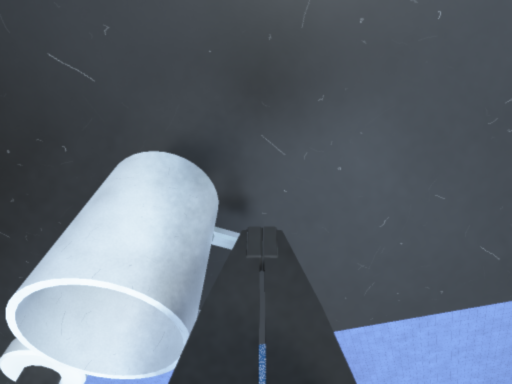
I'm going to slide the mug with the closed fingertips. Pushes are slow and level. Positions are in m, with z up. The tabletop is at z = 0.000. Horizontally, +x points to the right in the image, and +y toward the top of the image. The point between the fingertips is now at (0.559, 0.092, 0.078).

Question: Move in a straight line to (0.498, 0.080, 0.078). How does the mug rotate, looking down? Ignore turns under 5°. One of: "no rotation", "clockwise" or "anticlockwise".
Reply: anticlockwise

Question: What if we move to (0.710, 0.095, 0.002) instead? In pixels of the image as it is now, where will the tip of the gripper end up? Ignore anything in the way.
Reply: (499, 153)

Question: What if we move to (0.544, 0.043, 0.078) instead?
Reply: (233, 302)

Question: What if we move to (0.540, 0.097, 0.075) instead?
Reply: (219, 220)

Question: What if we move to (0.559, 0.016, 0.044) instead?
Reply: (260, 283)

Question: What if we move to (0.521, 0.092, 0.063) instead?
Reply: (183, 212)

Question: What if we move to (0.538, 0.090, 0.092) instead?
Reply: (210, 261)

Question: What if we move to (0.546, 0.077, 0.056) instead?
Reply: (236, 226)

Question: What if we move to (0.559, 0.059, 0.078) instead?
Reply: (261, 284)
